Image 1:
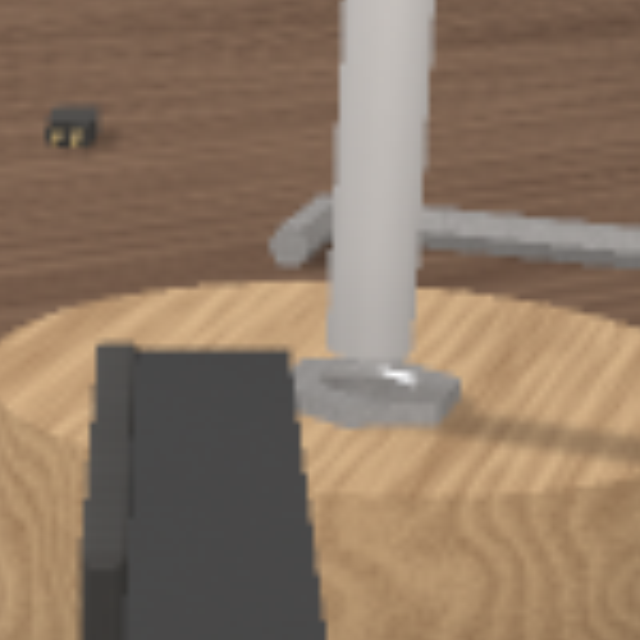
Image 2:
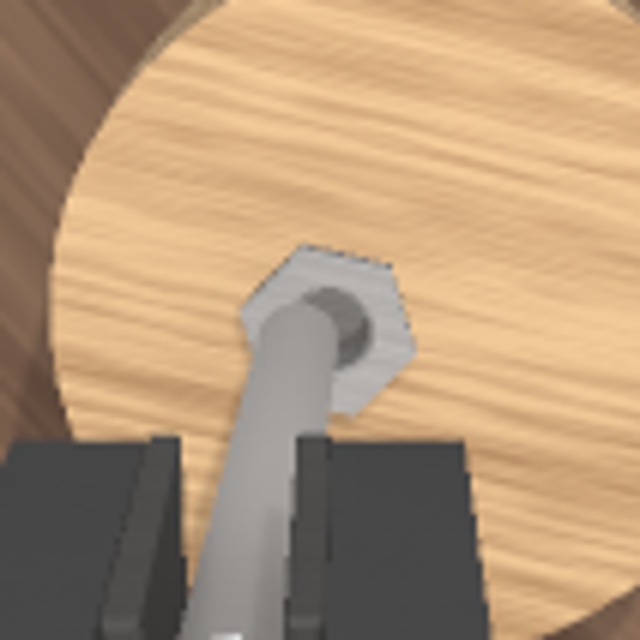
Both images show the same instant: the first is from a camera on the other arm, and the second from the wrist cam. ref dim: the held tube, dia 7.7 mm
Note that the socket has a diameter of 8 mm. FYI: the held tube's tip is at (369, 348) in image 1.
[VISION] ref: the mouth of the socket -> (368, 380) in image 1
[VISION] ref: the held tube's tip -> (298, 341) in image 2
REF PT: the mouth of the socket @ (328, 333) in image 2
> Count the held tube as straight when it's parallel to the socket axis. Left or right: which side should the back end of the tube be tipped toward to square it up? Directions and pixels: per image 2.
Right

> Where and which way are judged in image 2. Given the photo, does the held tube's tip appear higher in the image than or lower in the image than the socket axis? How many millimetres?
0 mm

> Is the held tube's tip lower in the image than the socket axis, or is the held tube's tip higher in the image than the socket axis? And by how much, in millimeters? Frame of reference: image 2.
0 mm

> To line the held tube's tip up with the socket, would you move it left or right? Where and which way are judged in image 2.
Right

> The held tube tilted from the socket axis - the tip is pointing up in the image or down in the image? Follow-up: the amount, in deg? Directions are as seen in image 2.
0 degrees

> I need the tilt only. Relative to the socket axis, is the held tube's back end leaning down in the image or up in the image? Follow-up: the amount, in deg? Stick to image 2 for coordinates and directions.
0 degrees
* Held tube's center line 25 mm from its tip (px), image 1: (385, 71)
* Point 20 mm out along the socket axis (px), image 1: (381, 163)
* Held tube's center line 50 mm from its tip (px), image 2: (264, 509)
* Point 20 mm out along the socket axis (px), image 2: (325, 389)
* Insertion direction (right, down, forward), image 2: [-0.01, -0.37, 0.93]
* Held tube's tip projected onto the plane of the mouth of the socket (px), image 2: (299, 331)
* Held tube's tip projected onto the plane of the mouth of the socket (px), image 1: (366, 389)
